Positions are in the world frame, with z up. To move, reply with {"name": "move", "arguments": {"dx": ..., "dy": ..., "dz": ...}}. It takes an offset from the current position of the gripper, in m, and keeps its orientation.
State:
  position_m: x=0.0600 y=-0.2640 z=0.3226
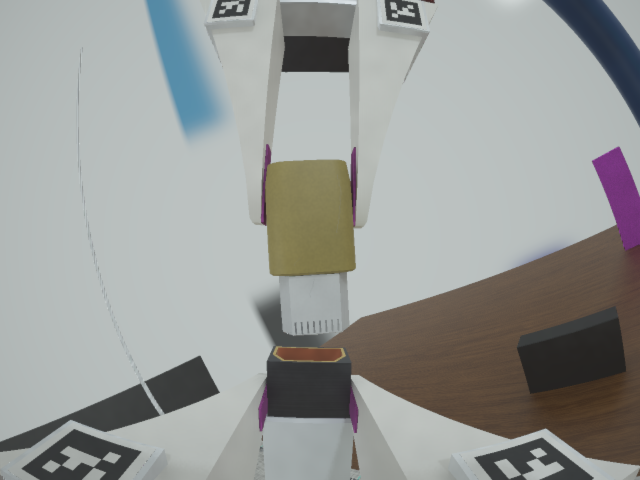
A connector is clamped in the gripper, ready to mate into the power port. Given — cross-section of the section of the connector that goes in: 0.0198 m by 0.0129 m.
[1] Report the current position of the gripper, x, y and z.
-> x=0.0600 y=-0.2640 z=0.3226
